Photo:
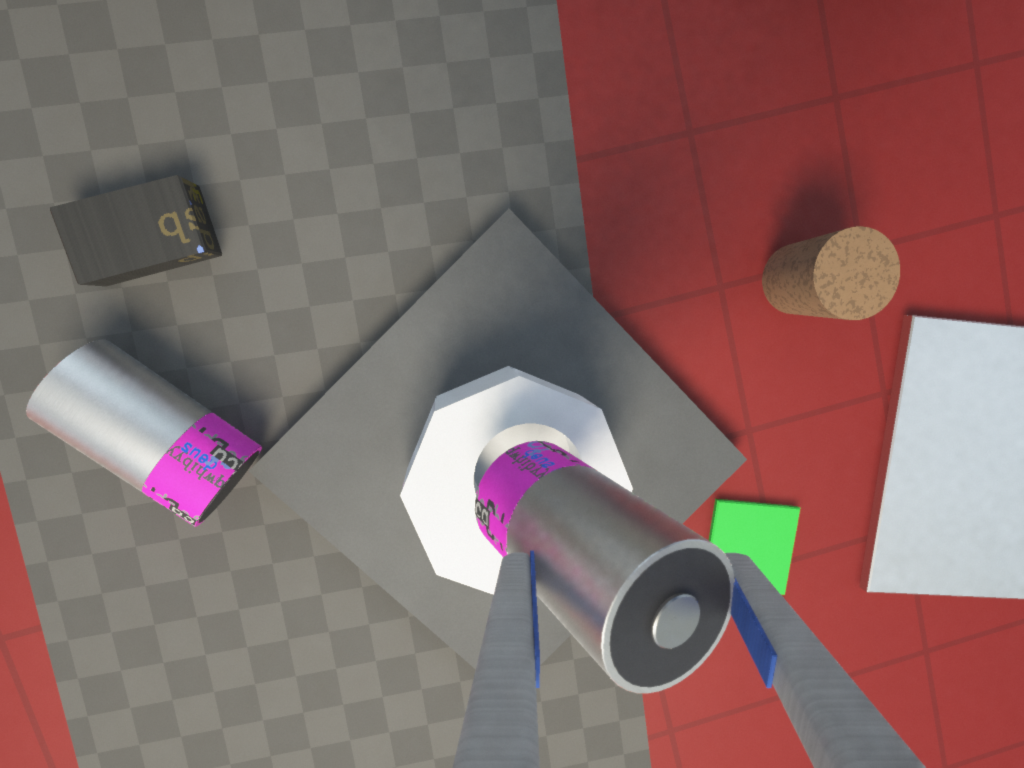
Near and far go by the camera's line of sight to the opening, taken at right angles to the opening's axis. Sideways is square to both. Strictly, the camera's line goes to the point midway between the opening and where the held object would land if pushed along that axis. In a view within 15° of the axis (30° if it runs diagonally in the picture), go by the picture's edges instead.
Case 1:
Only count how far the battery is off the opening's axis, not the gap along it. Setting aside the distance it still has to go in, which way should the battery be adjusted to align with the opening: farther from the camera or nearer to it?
Farther

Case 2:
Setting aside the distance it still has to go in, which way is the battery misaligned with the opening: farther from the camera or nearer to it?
Nearer

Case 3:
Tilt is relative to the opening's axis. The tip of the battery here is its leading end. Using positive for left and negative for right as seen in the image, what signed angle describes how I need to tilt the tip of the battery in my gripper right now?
-15°

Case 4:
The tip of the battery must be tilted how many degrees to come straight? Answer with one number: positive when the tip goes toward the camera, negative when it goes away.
-15°

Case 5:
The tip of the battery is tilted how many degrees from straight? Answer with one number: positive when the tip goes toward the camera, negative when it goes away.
+15°

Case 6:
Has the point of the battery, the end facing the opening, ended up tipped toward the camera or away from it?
Toward the camera

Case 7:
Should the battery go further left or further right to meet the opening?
right

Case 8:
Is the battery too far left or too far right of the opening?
left
